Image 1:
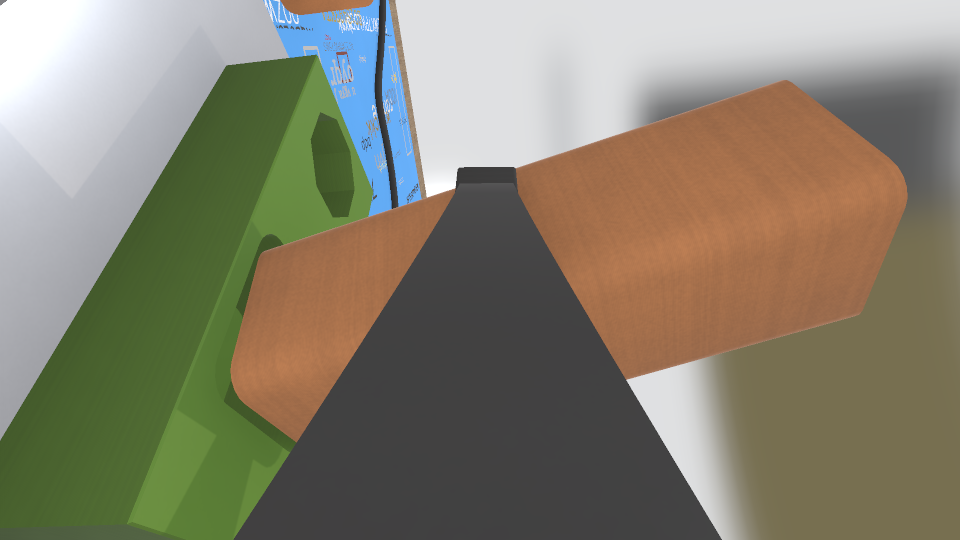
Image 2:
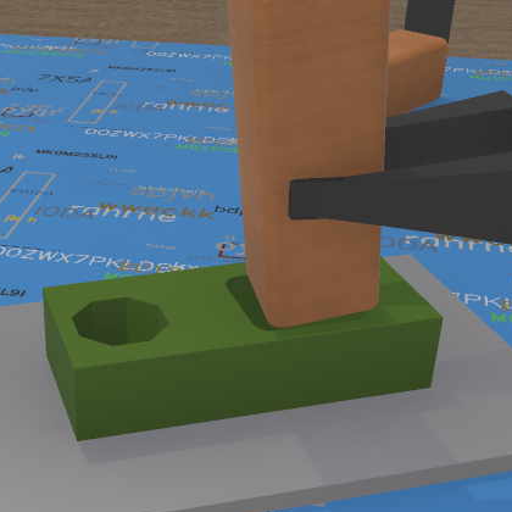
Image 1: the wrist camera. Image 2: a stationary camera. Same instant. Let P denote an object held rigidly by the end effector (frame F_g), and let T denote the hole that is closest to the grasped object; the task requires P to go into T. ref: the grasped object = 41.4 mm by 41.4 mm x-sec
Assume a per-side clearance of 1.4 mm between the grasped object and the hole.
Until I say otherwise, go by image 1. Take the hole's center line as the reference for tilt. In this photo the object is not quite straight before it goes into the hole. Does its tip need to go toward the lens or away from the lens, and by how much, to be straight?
Toward the lens, 2°

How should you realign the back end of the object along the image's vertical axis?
Tilt it down

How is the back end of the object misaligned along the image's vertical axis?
Tilted up

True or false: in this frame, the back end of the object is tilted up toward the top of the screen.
True

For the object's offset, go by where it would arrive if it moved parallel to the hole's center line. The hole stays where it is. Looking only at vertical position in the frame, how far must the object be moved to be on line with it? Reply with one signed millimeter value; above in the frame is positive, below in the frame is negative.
+3.1 mm

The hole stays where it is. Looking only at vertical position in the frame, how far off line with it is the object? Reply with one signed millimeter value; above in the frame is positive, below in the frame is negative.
-3.1 mm

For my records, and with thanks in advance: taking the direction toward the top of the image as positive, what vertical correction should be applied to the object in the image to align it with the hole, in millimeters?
+3.1 mm

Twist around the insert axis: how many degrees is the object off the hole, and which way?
5°, clockwise

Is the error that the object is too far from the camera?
No

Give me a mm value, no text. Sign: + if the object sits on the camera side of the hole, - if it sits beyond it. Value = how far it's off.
4.5

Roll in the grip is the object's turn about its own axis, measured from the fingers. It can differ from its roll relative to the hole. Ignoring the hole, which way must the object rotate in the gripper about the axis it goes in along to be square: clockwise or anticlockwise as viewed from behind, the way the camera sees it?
clockwise
